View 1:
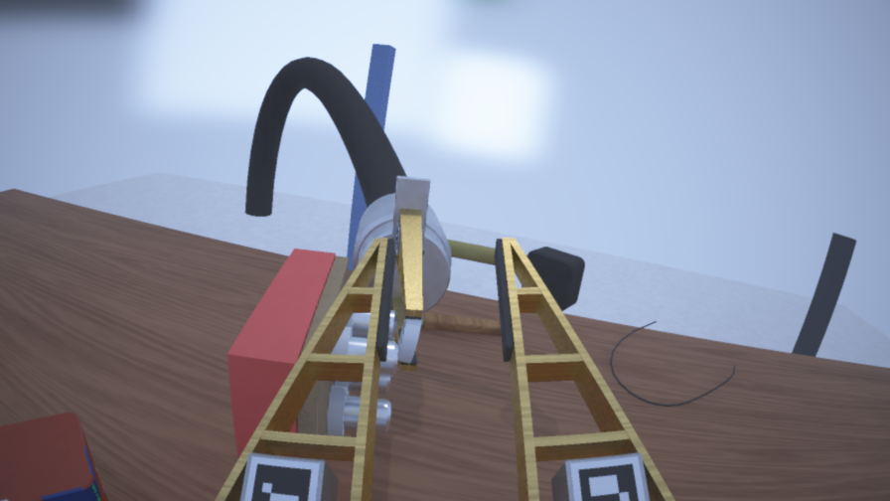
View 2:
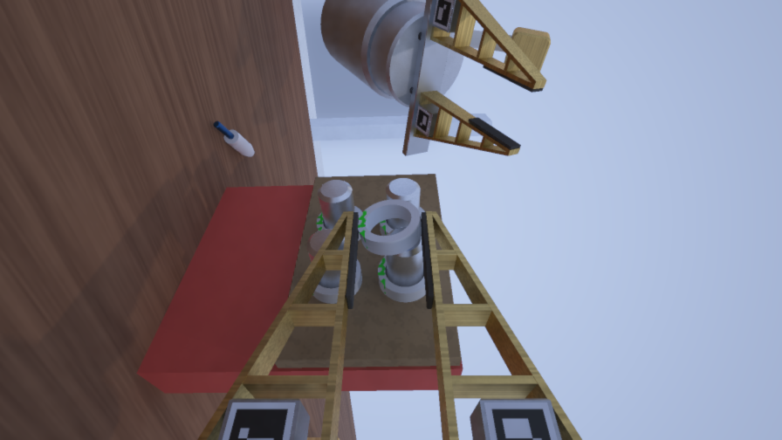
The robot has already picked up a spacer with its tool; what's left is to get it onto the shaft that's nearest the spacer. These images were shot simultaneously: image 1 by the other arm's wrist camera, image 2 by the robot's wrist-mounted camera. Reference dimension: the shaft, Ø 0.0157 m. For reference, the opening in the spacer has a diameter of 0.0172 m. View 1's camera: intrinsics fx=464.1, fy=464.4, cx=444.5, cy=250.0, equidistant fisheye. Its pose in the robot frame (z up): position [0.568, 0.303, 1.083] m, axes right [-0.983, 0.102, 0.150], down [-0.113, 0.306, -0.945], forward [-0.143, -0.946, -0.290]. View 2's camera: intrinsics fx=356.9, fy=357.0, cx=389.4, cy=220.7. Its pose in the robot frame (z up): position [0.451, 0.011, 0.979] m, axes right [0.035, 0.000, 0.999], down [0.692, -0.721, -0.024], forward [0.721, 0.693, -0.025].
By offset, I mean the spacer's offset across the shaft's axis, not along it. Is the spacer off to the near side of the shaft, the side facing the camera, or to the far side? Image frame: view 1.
far
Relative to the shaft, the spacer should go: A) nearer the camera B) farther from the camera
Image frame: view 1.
A
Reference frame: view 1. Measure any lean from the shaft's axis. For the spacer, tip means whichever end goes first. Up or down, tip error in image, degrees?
Up 9°
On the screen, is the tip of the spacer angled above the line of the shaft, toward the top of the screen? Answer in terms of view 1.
Yes
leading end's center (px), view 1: [401, 336]
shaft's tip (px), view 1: [396, 326]
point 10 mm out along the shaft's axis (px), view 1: [416, 328]
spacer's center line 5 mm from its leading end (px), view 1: [411, 339]
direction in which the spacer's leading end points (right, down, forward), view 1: [-0.96, -0.26, -0.11]
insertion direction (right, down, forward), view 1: [-0.98, -0.11, -0.14]
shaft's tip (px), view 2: [404, 238]
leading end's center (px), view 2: [391, 233]
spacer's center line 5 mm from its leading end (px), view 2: [389, 223]
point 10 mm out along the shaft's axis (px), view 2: [404, 220]
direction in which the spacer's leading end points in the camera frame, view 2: [0.17, 0.74, 0.66]
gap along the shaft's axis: 3.2 mm
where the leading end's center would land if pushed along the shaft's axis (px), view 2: [391, 238]
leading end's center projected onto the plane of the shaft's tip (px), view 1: [394, 336]
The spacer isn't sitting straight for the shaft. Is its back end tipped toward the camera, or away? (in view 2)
Away
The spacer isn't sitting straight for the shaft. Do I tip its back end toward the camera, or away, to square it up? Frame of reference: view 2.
Toward
